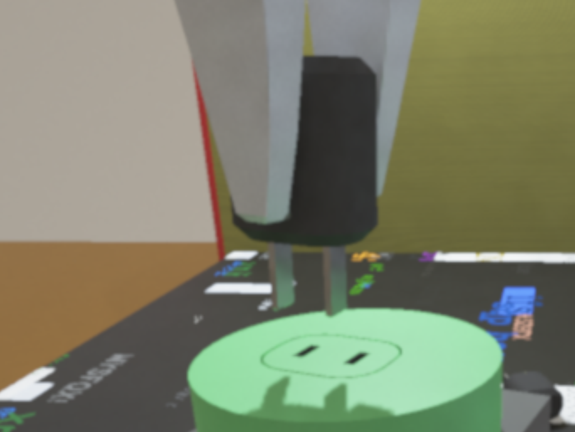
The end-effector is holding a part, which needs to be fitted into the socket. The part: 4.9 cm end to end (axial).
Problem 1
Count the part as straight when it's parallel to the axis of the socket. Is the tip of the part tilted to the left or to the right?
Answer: The tip is tilted to the left.

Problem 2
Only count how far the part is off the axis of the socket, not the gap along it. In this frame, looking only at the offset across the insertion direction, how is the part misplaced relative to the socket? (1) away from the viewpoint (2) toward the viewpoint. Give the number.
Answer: 2

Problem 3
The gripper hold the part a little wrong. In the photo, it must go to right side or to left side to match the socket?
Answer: Right side

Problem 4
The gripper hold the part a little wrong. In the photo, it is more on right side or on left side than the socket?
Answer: Left side
